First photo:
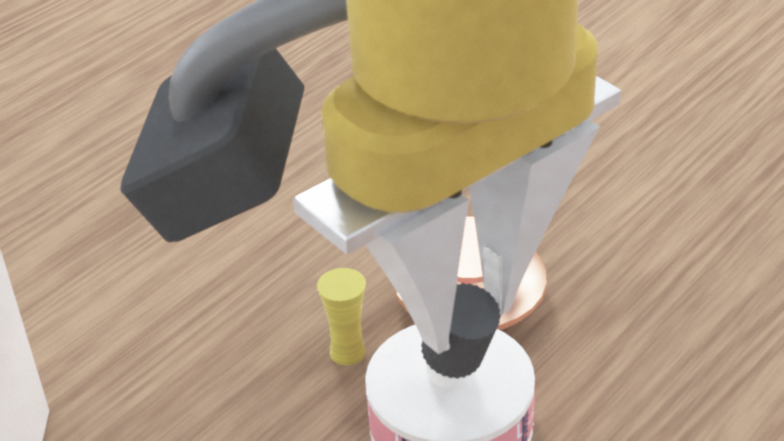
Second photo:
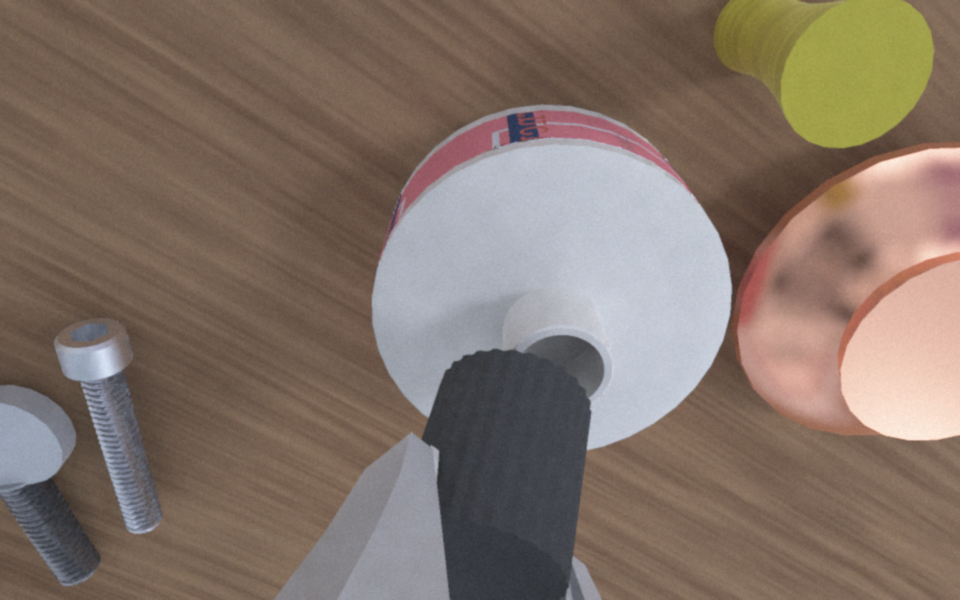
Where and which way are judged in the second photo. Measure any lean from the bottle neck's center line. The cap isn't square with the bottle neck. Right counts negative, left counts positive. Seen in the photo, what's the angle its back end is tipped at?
14°
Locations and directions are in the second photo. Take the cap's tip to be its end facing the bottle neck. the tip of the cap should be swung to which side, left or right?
left
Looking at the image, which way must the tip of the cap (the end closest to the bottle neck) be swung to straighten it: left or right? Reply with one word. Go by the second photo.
left
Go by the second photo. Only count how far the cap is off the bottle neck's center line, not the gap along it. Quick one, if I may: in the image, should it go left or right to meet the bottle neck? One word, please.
right
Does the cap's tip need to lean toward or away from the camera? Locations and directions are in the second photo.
It needs to lean away from the camera.
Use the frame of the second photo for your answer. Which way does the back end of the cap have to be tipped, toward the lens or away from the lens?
Toward the lens
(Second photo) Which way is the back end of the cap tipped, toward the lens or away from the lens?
Away from the lens
